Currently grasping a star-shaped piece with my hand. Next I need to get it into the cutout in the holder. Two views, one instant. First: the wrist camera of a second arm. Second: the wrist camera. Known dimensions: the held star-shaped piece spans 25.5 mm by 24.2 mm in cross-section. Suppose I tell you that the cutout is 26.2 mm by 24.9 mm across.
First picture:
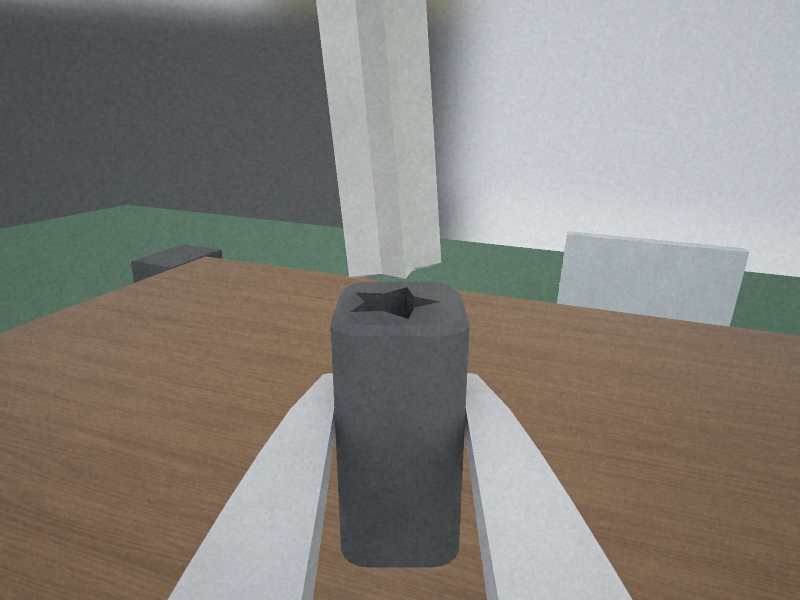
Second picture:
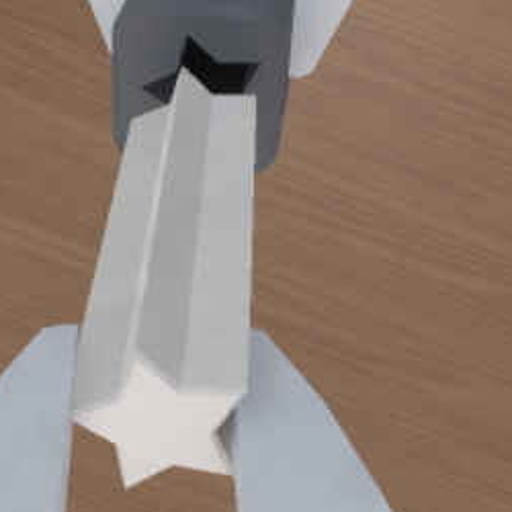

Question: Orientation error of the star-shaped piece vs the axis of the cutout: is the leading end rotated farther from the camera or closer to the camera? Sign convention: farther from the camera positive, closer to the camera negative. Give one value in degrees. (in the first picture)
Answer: 0

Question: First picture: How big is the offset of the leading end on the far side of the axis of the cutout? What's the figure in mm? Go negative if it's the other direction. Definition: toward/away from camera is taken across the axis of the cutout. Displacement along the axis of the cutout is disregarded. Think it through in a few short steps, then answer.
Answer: The first picture: leading end at (392, 268), cutout at (392, 301)
The second picture: leading end at (198, 124), cutout at (205, 93)
Let g be the gap along the axis, d the offset away from the first picture's camera, and s the offset to the right in the first picture
s ≈ 0.1 mm
In the first picture it looks 9.2 mm out along the axis: 0.94 g + 0.33 d = 9.2
In the second picture it looks 6.2 mm out along the axis: 0.46 g + 0.86 d + 0.22 s = 6.2
Solving: g = 8.9 mm, d = 2.4 mm
Final answer: 2.4

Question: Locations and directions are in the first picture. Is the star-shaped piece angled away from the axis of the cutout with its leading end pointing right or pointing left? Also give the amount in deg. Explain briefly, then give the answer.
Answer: Leading end at (392, 268)
50 mm back along its center line: (374, 70)
If it were straight, that would be at (391, 69)
The difference has a component of 17.0 px left
At about 4.12 px/mm, that's 17.0 / 4.12 = 4.1 mm
Its rear end leans asin(4.1 / 50) = 5° that way, so its leading end points right
Final answer: right, 5°
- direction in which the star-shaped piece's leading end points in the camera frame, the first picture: [0.08, 0.94, 0.34]
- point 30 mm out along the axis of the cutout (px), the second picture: (183, 165)
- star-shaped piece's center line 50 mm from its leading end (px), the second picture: (180, 267)
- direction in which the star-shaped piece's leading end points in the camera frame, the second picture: [0.10, -0.53, 0.84]
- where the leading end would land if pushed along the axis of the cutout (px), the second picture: (204, 104)
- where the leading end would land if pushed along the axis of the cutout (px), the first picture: (392, 298)

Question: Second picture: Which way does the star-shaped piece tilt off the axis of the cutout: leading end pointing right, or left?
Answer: left

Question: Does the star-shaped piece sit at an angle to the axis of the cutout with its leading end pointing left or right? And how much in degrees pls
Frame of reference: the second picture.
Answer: left, 5°
